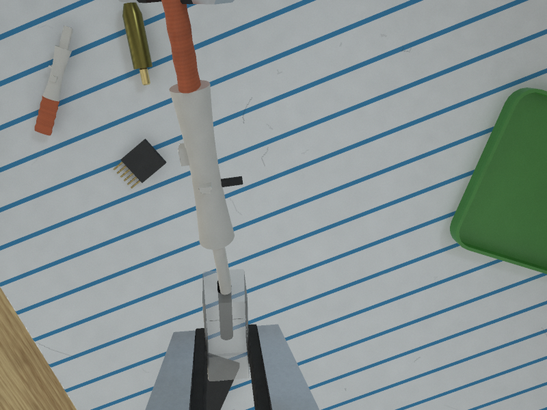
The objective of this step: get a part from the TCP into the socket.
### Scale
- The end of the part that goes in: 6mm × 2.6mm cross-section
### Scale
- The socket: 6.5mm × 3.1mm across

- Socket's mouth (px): (224, 285)
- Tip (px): (225, 287)
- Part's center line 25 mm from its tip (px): (208, 192)
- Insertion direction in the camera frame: [0.00, 0.90, 0.43]

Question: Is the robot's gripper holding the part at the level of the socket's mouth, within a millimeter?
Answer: Yes
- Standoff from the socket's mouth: 0 mm
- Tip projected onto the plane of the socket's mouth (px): (226, 288)

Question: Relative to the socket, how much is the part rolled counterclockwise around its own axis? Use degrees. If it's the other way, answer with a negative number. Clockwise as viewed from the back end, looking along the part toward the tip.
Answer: -1

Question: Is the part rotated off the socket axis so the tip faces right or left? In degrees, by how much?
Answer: Right, 6°

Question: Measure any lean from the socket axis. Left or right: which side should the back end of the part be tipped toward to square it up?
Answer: Right

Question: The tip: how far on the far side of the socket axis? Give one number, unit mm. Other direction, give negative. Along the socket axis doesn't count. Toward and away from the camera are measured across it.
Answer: -1

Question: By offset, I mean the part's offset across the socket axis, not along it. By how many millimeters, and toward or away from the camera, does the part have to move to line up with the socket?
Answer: 1 mm away from the camera.
